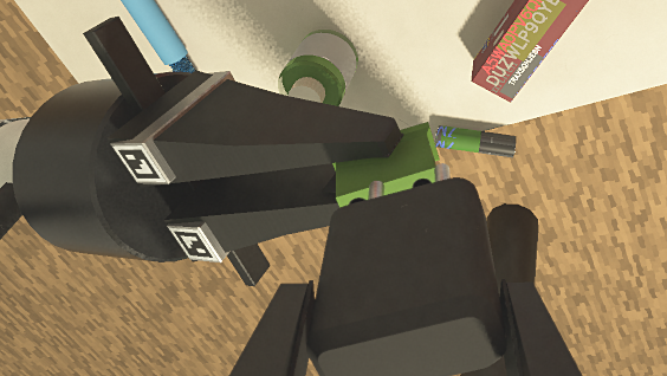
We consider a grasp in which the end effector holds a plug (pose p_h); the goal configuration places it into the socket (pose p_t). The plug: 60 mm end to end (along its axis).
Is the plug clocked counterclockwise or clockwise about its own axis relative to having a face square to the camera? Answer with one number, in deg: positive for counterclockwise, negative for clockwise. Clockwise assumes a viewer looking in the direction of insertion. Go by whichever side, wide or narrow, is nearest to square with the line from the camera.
18

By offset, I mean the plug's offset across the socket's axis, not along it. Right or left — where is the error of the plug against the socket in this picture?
Right

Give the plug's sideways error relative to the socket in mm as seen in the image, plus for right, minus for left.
+6.0 mm

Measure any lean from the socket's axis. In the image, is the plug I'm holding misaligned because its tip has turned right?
Yes

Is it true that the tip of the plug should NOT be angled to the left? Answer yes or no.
no

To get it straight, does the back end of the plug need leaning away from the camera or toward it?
Away from the camera

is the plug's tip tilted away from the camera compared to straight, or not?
yes

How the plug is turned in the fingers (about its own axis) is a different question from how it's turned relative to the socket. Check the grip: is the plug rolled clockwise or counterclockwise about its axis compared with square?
counterclockwise

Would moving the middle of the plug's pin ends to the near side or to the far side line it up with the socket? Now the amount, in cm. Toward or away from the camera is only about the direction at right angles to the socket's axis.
far side, 0.64 cm
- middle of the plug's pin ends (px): [409, 177]
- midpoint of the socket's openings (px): [390, 196]
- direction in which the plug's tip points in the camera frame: [-0.04, -0.43, 0.90]
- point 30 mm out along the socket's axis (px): [400, 273]
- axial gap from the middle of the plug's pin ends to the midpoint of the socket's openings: 0.13 cm
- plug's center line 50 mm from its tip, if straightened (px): [435, 321]
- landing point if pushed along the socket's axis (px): [408, 174]
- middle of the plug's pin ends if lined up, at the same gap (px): [390, 199]
